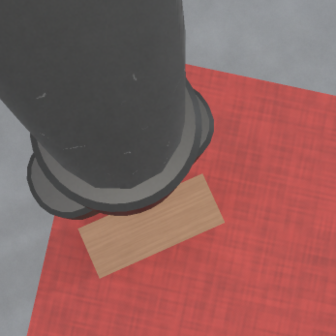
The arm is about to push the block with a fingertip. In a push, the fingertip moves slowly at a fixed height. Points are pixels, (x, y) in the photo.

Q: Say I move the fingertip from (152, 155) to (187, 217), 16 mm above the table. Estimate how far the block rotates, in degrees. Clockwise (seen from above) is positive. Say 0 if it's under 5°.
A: 33
